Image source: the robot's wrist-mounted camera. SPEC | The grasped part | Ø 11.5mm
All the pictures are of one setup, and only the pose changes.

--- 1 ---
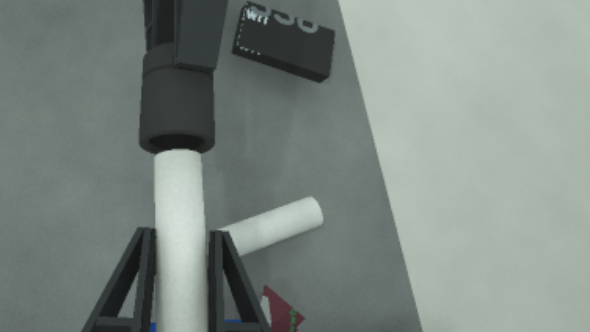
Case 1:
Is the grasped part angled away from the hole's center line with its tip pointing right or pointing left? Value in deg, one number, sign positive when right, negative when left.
-3
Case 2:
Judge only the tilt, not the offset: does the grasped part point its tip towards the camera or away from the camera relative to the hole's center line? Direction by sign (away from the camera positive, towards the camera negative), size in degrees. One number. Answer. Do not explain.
0
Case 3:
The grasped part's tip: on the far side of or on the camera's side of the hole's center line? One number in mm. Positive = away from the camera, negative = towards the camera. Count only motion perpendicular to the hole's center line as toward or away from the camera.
5.5

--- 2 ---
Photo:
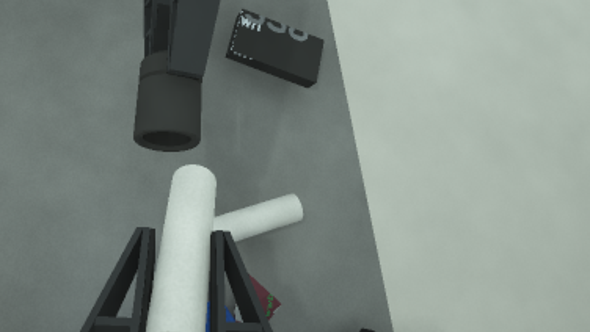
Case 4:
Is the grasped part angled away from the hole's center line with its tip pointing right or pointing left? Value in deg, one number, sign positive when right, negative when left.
5
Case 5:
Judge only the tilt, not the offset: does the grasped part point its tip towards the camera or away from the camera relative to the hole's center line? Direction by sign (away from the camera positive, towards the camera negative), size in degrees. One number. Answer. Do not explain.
32
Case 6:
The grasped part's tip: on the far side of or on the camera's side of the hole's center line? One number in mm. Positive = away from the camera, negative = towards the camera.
-1.7

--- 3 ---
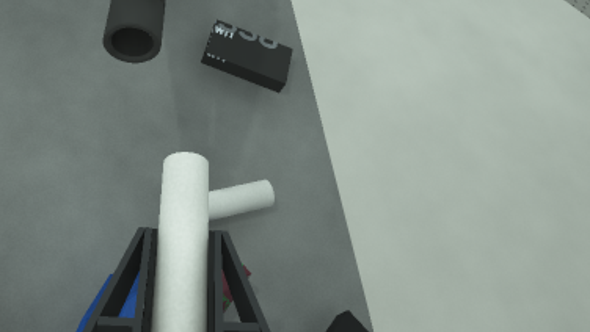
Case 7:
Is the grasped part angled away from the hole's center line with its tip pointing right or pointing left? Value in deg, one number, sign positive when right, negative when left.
0
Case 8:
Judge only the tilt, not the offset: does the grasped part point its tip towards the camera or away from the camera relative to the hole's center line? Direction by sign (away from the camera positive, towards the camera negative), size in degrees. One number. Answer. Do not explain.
-2
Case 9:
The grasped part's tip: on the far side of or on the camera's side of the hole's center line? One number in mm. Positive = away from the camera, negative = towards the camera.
-3.6

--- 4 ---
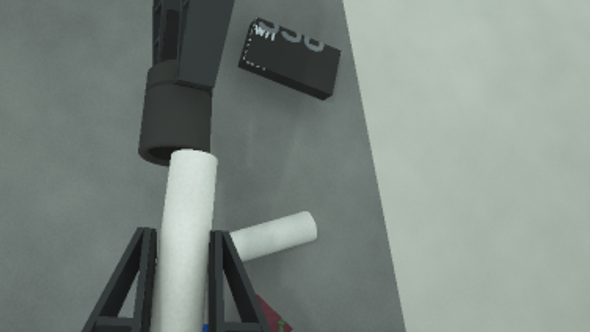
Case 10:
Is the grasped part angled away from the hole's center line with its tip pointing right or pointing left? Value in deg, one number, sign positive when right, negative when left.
3
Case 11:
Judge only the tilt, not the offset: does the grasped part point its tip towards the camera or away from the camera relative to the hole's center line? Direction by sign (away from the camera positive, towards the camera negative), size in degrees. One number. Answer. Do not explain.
0
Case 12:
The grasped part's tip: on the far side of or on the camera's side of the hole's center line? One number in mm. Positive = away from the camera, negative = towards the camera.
-4.8

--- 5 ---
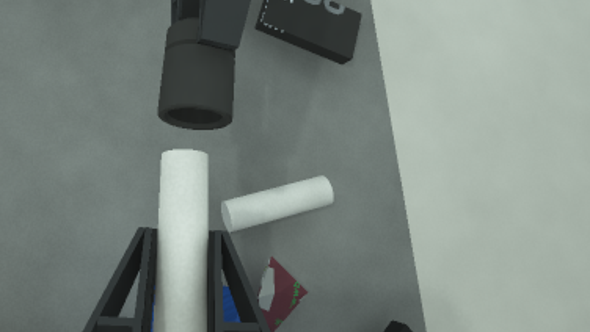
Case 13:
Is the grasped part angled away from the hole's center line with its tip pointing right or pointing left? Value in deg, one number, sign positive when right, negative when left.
-4
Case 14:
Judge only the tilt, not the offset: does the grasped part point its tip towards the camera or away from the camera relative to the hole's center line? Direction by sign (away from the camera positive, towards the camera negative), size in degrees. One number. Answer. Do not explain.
-1
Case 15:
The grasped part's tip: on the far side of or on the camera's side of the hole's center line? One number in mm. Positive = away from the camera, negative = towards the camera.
5.4

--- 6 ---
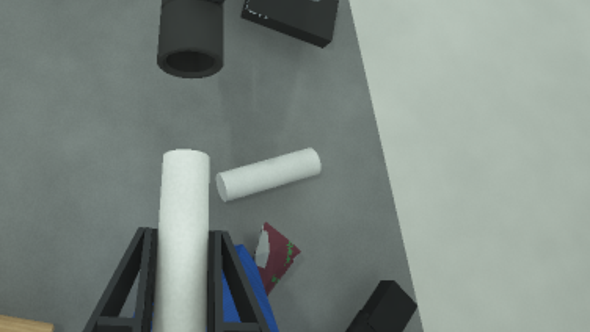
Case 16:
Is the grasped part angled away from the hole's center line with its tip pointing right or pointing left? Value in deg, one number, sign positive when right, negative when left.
0
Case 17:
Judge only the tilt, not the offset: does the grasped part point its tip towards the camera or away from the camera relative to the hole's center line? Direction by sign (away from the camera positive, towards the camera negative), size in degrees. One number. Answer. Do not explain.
0
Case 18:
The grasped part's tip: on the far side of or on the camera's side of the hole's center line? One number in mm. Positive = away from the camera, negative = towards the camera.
0.0

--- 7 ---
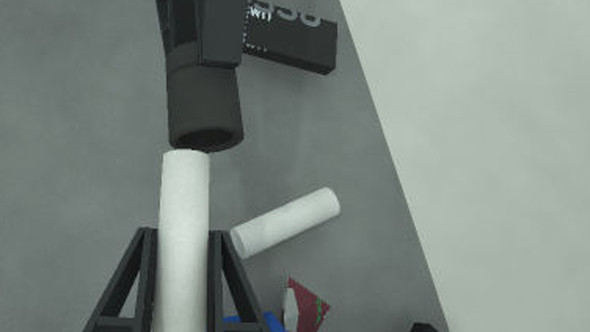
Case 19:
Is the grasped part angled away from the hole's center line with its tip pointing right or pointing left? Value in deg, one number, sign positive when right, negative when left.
6
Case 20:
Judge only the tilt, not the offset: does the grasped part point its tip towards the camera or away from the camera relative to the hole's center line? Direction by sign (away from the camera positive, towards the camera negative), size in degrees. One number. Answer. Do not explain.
0
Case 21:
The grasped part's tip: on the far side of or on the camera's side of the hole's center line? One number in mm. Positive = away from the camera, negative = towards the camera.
4.0

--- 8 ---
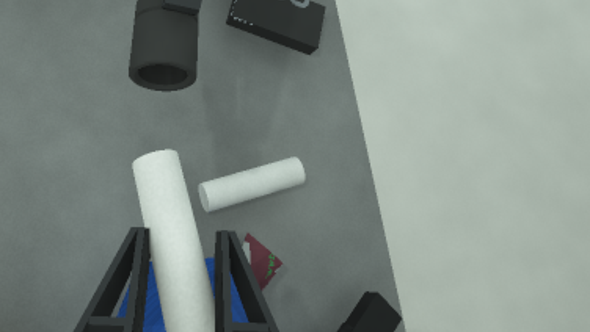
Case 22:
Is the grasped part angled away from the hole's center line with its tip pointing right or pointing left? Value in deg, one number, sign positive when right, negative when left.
-17
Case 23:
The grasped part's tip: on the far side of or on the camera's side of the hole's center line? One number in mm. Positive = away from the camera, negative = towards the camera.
0.5
